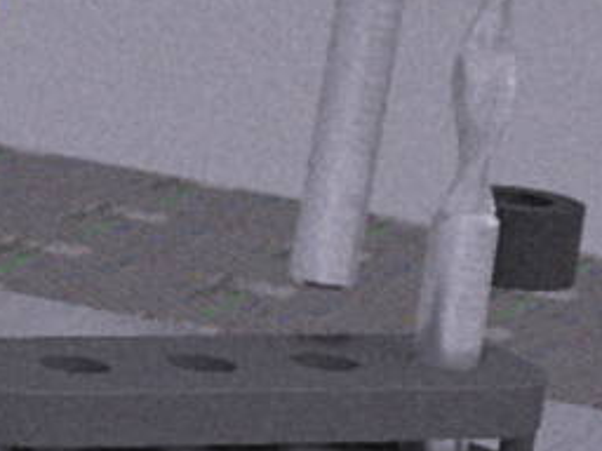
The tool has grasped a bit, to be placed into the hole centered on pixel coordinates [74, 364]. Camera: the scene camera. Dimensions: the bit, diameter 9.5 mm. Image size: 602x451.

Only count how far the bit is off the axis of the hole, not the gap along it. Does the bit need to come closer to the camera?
Yes.
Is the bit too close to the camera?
No.
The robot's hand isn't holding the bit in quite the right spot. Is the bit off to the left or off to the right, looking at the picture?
It's off to the right.
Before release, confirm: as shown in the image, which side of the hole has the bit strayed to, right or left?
Right
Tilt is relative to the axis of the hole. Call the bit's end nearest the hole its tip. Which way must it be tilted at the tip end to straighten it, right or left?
right
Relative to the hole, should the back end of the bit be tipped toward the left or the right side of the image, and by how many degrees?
Toward the left side, 2 degrees
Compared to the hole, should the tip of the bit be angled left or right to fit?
Right.
